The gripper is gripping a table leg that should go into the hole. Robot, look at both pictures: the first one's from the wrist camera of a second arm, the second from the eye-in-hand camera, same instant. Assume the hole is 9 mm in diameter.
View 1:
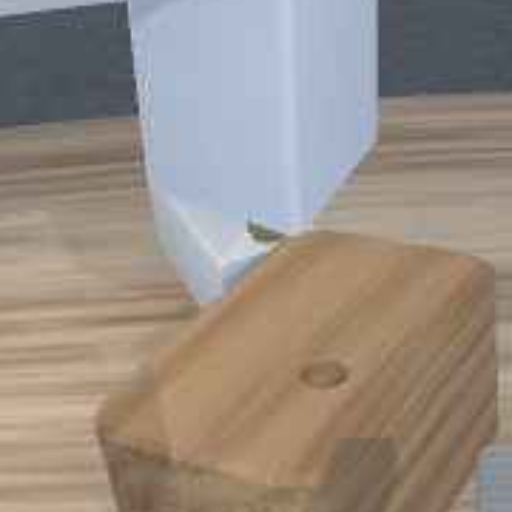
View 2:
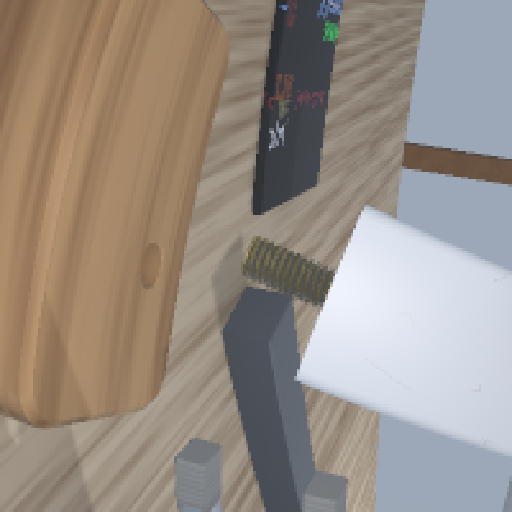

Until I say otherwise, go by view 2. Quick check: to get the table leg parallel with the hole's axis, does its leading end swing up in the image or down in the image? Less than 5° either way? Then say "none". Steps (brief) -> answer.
Leading end at [248, 254]
30 mm back along its center line: [405, 322]
If it were straight, that would be at [414, 284]
The difference has a component of 38.8 px down in the image
At about 5.85 px/mm, that's 38.8 / 5.85 = 6.6 mm
Its rear end leans asin(6.6 / 30) = 13° that way, so its leading end points up in the image
Final answer: Down
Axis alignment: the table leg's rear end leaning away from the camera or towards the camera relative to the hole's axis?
Away
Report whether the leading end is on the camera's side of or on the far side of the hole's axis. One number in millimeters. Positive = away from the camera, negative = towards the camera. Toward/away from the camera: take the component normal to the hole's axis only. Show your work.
View 2: leading end at [248, 254], hole at [151, 265]
View 1: leading end at [269, 230], hole at [325, 373]
Let g be the gap along the axis, d the offset away from view 2's camera, and s the offset downward in view 2
s ≈ -5.5 mm
In view 2 it looks 16.5 mm out along the axis: 0.88 g + 0.47 d + 0.01 s = 16.5
In view 1 it looks -7.2 mm across the axis (right is positive): 0.86 d - 0.52 s = -7.2
Solving: g = 25.1 mm, d = -11.7 mm
Final answer: -11.7
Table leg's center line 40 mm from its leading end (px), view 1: [257, 42]
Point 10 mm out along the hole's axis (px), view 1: [320, 326]
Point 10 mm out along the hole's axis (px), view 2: [195, 274]
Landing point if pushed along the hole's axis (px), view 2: [129, 230]
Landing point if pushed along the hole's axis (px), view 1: [285, 347]
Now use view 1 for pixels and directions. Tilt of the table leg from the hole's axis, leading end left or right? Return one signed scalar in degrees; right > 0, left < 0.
-2
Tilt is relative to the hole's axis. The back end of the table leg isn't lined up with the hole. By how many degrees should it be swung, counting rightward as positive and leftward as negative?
-2°
